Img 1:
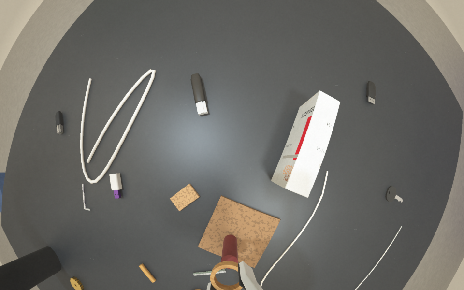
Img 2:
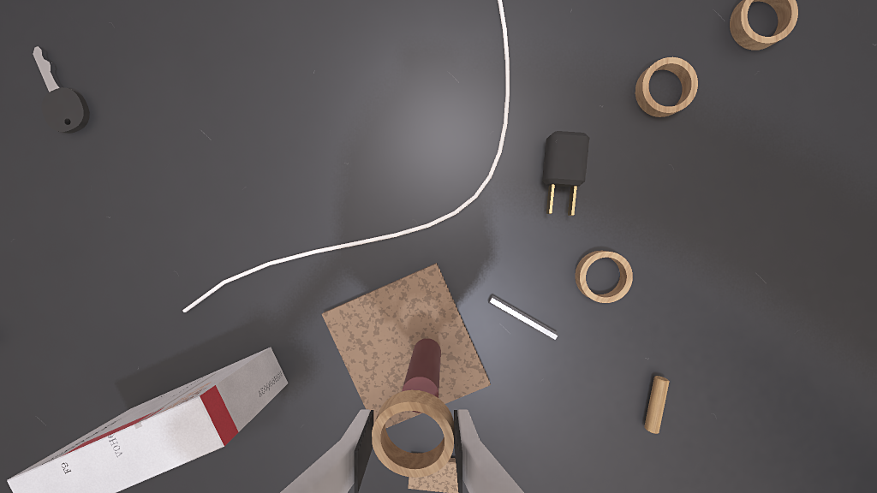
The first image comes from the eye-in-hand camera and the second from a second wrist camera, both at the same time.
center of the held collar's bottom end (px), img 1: (228, 275)
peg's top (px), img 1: (229, 262)
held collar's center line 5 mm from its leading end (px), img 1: (228, 277)
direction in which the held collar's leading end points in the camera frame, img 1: [0.03, 0.17, 0.98]
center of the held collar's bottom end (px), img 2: (415, 425)
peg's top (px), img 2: (420, 394)
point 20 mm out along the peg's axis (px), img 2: (416, 419)
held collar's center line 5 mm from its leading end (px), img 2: (413, 434)
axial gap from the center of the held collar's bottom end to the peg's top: 24.3 mm
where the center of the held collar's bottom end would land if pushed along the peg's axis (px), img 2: (420, 395)
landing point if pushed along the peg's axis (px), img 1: (229, 261)

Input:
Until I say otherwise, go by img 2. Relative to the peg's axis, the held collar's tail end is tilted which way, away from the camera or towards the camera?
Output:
away

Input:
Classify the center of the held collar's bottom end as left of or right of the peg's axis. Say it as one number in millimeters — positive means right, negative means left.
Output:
0.2

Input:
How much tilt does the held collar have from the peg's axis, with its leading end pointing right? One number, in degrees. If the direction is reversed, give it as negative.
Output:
2
